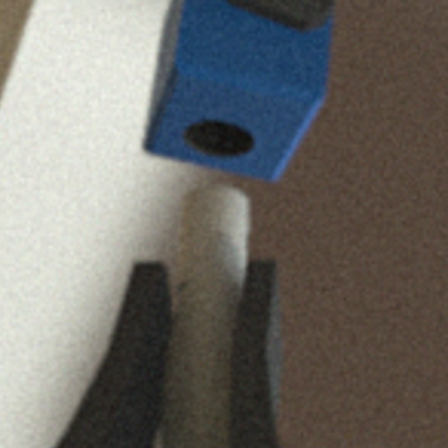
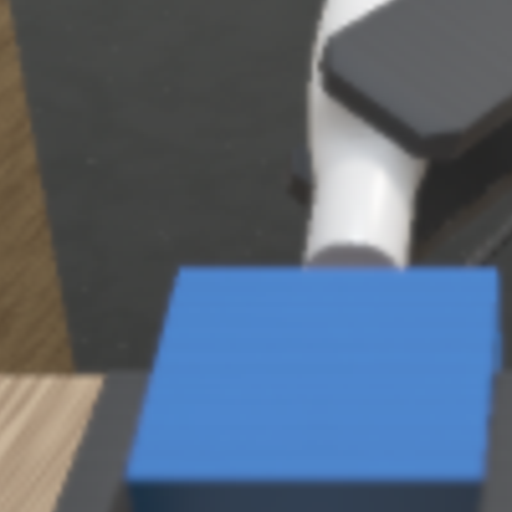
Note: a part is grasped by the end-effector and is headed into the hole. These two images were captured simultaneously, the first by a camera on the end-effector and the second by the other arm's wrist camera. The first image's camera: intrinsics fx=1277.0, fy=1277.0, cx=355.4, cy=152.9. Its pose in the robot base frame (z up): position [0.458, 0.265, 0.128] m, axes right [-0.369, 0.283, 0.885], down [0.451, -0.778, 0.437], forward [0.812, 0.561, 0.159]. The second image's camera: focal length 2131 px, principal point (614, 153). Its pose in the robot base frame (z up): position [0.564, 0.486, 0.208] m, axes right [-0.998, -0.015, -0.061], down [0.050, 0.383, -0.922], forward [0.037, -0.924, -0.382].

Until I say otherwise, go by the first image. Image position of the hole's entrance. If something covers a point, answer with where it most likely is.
(218, 139)
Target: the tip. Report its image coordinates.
(215, 200)
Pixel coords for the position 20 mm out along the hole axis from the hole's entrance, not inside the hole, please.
(198, 287)
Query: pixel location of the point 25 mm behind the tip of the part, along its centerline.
(203, 404)
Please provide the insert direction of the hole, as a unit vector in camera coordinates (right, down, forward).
[0.06, -0.86, 0.51]
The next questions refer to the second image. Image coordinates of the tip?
(353, 277)
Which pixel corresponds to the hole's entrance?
(318, 362)
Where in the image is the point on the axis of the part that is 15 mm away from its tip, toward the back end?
(370, 149)
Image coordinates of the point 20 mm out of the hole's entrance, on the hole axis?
(346, 194)
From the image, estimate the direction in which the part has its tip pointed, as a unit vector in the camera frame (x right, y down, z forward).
[0.00, 0.65, -0.76]
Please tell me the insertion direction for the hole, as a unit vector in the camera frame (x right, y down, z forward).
[0.00, 0.59, -0.81]
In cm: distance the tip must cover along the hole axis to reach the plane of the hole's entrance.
0.93 cm
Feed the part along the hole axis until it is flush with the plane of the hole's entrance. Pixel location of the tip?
(340, 359)
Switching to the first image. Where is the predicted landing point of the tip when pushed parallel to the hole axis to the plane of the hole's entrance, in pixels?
(224, 133)
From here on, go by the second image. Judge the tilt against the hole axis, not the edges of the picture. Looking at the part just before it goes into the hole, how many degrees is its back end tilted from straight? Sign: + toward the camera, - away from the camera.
+4°
